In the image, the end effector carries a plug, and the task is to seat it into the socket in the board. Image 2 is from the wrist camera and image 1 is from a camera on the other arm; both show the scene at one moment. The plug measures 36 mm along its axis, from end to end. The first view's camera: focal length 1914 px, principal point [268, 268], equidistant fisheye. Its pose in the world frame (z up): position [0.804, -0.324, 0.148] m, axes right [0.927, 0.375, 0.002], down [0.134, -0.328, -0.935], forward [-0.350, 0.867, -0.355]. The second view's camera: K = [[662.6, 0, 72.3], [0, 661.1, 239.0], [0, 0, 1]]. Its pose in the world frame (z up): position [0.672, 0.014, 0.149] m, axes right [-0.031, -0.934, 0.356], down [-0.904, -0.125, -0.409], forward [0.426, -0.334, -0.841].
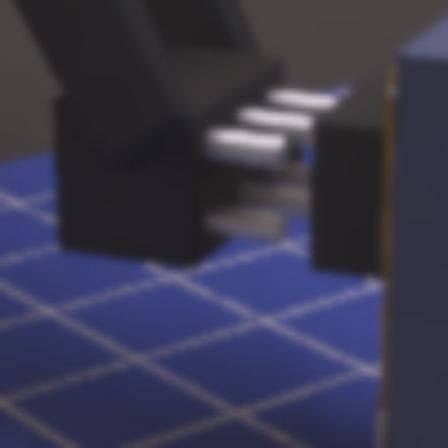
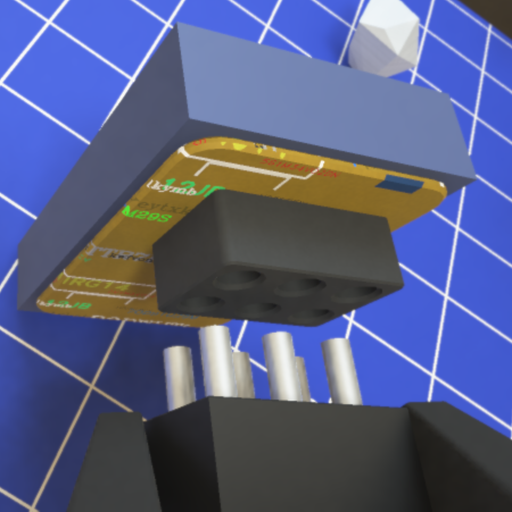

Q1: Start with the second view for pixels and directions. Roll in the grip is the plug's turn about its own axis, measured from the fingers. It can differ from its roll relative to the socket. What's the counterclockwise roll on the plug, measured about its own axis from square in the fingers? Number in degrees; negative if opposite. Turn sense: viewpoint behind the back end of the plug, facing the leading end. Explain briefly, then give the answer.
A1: Across its leading end, its midline runs from [185, 339] to [319, 352]
Square in the fingers, that would run from [176, 348] to [334, 343]
So it's rolled about 23° clockwise
Answer: -23
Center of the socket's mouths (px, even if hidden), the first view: [350, 162]
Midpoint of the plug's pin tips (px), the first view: [312, 169]
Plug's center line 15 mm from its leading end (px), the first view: [225, 158]
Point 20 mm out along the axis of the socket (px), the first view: [231, 147]
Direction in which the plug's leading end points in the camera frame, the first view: [0.92, 0.14, -0.36]
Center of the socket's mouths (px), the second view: [277, 300]
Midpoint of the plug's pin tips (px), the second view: [255, 346]
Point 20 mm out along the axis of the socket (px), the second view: [297, 415]
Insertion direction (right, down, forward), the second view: [-0.03, -0.90, 0.43]
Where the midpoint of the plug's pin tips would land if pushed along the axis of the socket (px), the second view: [248, 303]
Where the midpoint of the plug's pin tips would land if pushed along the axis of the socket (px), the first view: [358, 175]
